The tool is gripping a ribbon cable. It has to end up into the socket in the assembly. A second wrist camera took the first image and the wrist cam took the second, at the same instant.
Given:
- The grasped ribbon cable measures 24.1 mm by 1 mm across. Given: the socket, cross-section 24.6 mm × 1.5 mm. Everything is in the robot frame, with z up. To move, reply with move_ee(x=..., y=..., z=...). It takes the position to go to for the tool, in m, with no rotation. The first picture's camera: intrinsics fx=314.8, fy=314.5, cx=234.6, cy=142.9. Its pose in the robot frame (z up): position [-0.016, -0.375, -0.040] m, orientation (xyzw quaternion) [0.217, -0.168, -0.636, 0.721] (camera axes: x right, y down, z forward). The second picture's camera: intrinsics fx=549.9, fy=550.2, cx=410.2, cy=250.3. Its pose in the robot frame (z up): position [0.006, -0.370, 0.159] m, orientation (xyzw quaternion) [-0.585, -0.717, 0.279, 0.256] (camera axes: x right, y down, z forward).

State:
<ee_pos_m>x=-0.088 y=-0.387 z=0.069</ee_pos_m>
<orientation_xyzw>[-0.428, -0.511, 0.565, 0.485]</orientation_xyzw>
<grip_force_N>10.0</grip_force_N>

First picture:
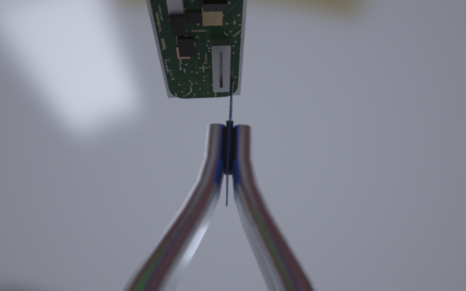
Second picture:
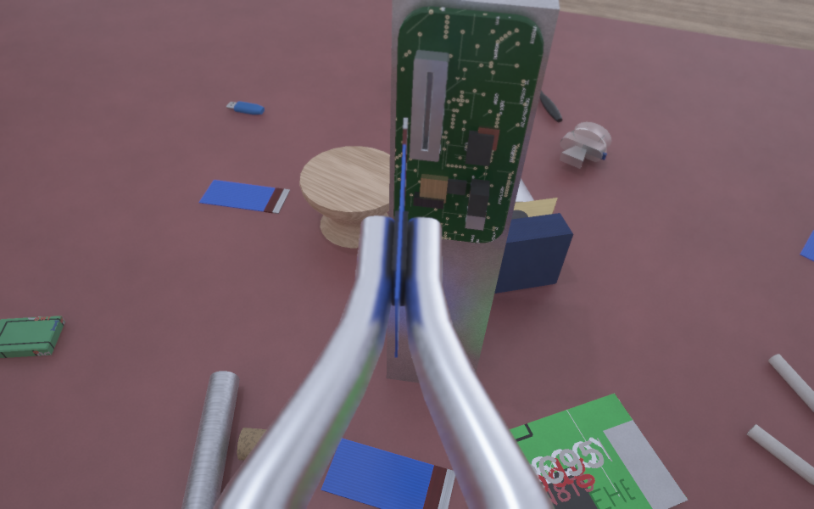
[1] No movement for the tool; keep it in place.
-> move_ee(x=-0.088, y=-0.387, z=0.069)
